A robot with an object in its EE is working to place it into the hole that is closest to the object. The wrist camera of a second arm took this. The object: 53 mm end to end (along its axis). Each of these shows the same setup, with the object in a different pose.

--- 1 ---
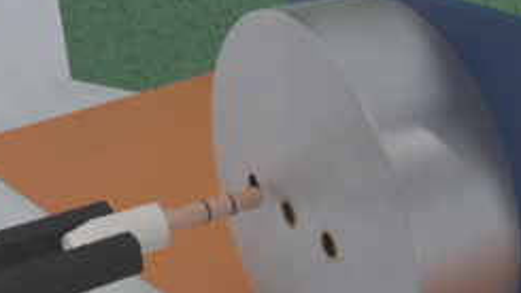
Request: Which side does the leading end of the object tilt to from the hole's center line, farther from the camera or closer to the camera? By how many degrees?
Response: farther, 6 degrees
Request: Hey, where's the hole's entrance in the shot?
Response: (254, 185)
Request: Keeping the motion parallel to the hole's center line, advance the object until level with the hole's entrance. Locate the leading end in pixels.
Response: (264, 194)

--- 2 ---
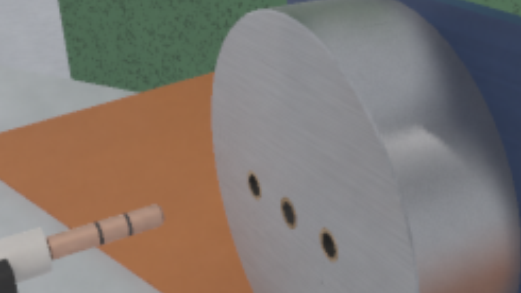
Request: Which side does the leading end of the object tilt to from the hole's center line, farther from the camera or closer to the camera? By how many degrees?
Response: 0 degrees
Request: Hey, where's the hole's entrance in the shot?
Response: (254, 185)
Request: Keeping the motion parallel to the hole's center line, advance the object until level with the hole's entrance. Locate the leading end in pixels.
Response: (254, 185)

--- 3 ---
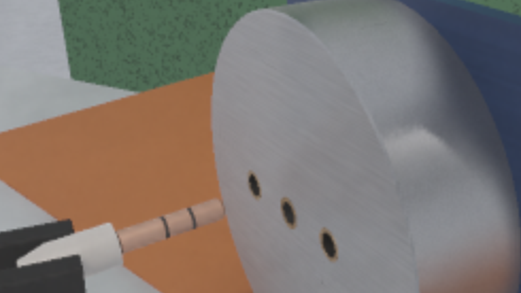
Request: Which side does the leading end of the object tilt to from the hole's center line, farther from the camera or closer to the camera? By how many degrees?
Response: closer, 3 degrees
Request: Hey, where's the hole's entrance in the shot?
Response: (254, 185)
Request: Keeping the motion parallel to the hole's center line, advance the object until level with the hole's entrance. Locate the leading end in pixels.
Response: (260, 195)

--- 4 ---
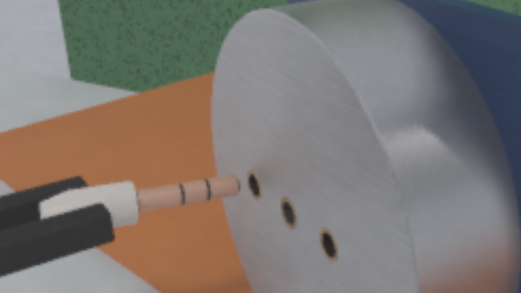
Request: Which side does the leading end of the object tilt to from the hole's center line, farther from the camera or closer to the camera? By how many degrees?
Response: closer, 3 degrees
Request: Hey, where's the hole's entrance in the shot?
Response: (254, 185)
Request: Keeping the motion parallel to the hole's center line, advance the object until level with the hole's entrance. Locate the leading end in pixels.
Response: (248, 181)

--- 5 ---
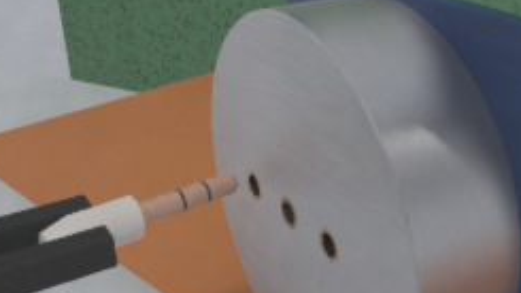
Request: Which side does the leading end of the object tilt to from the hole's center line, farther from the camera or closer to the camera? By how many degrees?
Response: farther, 5 degrees
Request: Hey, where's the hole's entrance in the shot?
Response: (254, 185)
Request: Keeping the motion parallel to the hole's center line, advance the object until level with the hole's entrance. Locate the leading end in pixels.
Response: (252, 176)

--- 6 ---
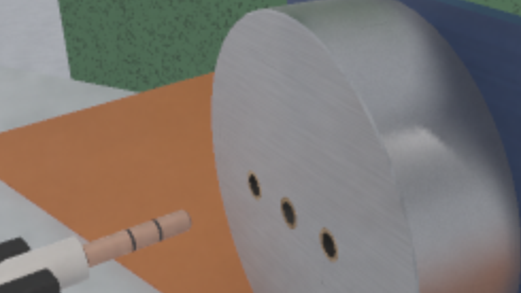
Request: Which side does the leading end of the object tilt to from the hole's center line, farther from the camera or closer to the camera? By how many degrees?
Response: farther, 5 degrees
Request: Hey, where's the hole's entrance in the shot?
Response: (254, 185)
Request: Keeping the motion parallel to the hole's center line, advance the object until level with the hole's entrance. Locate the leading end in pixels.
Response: (256, 197)

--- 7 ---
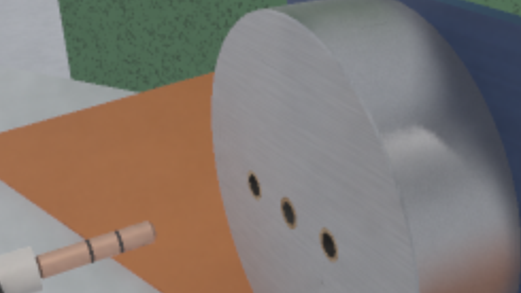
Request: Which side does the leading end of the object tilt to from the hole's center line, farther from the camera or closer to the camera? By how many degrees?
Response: closer, 2 degrees
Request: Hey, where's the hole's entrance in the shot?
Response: (254, 185)
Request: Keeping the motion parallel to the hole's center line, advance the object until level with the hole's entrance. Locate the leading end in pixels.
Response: (255, 198)

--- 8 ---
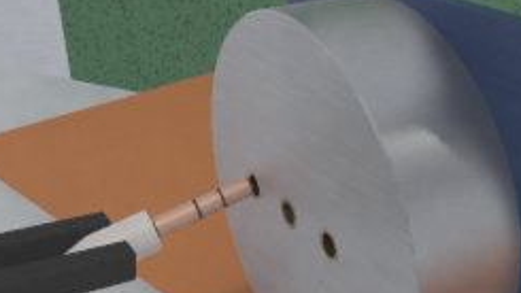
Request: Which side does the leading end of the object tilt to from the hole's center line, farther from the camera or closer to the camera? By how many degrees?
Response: closer, 8 degrees
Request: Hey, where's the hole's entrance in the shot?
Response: (254, 185)
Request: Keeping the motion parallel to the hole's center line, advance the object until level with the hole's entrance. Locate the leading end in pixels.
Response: (252, 184)
